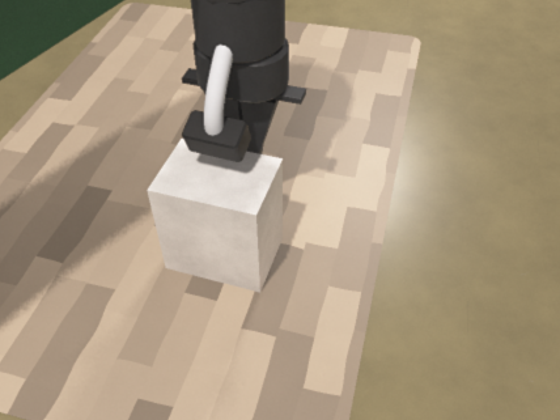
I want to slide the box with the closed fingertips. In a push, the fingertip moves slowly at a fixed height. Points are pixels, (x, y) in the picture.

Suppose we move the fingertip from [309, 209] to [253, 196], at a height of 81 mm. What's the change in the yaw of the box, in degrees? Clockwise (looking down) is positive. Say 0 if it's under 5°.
0
